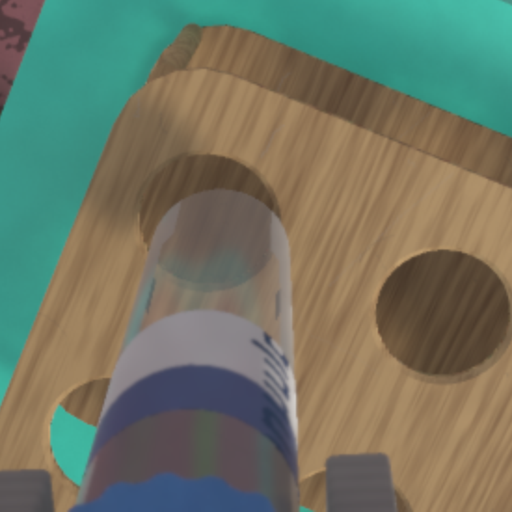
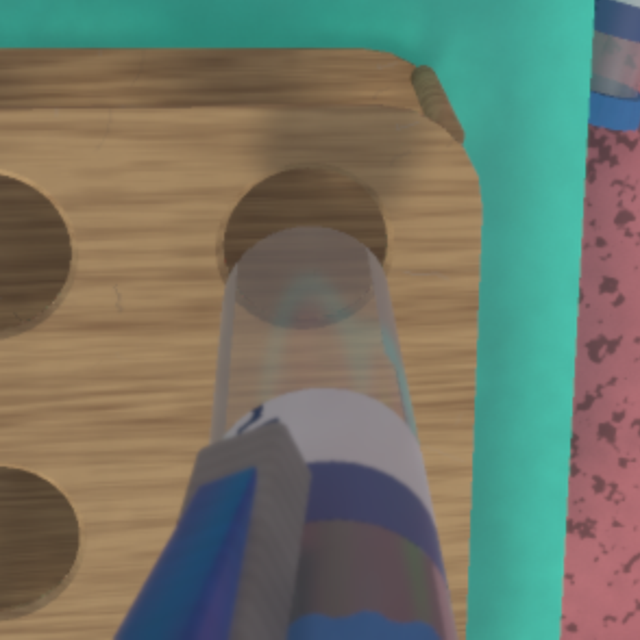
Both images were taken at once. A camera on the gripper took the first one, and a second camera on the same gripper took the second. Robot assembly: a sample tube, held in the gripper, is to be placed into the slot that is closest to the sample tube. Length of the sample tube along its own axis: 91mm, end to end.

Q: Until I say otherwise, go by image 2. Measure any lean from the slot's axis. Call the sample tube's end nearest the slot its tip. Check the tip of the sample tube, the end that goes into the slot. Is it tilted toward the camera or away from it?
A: Toward the camera

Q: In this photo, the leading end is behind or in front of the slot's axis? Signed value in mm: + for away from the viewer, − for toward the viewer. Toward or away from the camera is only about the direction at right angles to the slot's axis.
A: 4
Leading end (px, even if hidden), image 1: x=220, y=253
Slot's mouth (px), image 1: x=206, y=221
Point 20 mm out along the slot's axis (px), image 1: x=192, y=267
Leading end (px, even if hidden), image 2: x=306, y=299
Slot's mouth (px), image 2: x=306, y=247
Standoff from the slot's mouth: 11 mm
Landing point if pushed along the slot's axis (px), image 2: x=306, y=270
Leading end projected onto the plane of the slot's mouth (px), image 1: x=226, y=229
